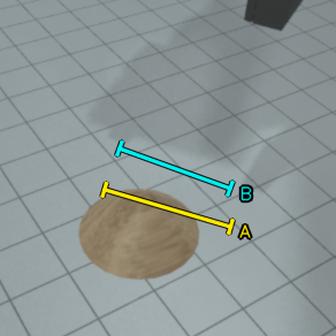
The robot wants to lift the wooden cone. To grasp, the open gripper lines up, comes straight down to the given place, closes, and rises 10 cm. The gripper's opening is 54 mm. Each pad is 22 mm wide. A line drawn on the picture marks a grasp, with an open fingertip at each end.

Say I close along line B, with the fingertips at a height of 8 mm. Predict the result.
The fingers miss it, and close on air.
